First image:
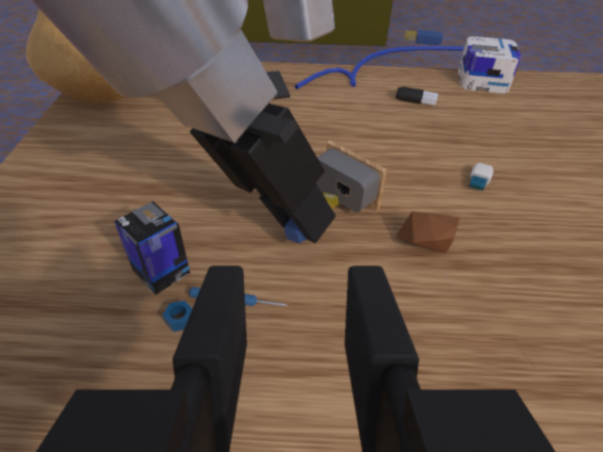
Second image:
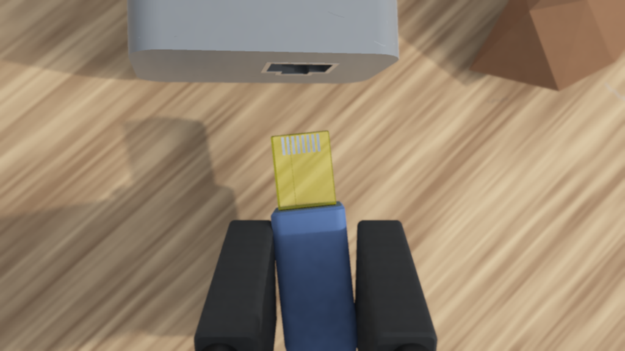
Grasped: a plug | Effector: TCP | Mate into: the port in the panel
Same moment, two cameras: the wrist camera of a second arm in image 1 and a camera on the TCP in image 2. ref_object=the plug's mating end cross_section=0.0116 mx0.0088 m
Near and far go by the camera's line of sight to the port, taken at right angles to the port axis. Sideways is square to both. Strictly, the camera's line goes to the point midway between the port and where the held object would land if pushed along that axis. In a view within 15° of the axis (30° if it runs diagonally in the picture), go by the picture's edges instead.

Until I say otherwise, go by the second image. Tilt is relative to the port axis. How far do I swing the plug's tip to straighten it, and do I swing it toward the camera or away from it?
4°, away from the camera
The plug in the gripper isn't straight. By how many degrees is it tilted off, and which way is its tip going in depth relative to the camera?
4°, tip toward the camera
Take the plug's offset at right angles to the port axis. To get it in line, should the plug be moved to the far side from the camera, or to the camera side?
To the camera side, 1.4 mm.
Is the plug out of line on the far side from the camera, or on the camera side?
On the far side from the camera, 1.4 mm.
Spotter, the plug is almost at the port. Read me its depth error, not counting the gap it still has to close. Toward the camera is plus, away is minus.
-1.4 mm
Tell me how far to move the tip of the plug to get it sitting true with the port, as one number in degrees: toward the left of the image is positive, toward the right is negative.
-4°
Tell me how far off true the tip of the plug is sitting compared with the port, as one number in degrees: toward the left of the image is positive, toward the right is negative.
4°
